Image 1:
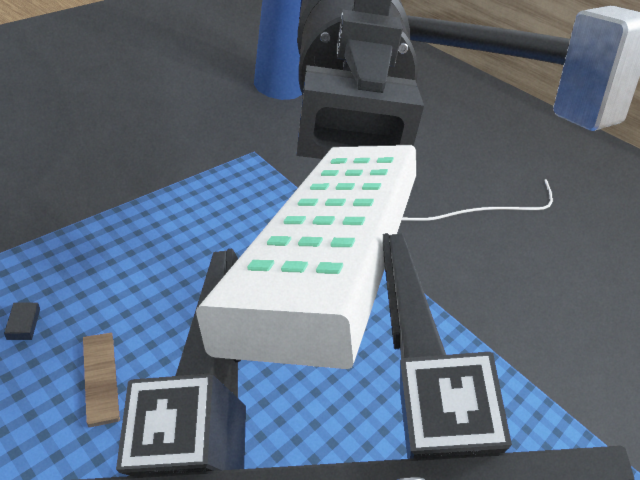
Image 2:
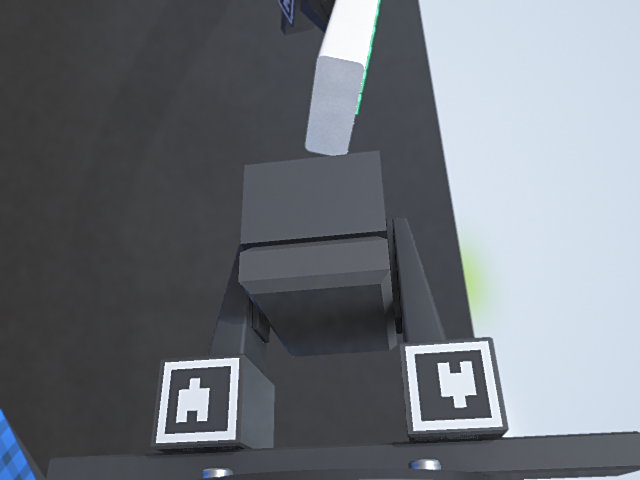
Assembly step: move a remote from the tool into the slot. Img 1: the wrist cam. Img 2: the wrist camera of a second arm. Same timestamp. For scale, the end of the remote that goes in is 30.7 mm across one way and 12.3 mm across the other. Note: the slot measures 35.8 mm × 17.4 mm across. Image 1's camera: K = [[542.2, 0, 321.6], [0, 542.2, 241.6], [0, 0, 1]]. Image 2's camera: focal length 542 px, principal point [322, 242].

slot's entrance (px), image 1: [358, 131]
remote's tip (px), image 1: [372, 163]
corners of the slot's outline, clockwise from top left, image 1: [317, 105], [406, 117], [396, 155], [311, 145]
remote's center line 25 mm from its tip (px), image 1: [358, 187]
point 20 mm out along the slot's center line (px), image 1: [360, 155]
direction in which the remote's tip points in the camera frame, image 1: [0.26, -0.44, 0.86]
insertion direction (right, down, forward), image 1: [0.01, -0.61, 0.80]
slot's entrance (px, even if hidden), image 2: [326, 214]
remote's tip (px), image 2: [332, 110]
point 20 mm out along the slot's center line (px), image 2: [324, 150]
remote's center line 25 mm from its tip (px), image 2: [344, 63]
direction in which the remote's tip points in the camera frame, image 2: [-0.15, 0.73, -0.67]
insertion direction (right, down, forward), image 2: [0.02, 0.88, -0.47]
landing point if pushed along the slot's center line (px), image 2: [337, 206]
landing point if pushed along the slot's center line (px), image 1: [367, 125]

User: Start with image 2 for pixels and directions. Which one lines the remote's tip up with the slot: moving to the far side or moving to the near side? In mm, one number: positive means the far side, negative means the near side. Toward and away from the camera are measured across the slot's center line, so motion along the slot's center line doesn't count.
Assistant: +3.5

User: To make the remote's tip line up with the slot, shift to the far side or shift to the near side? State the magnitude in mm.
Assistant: 3.5 mm to the far side

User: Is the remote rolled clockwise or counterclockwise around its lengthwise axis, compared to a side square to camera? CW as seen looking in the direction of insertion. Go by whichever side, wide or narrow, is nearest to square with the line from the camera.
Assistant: clockwise

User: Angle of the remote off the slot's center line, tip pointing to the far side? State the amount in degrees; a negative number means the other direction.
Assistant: -15

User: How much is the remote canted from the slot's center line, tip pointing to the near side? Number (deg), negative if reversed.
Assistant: +15

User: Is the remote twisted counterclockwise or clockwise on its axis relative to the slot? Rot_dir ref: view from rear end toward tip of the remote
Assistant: counterclockwise

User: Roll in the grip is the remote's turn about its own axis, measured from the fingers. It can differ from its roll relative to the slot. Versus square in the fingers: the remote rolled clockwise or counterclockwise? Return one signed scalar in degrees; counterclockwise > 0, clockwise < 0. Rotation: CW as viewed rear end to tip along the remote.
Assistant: -1

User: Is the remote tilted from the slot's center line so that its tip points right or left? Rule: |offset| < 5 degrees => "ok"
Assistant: left

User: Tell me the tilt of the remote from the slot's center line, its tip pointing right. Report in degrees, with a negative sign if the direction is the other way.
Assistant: -9
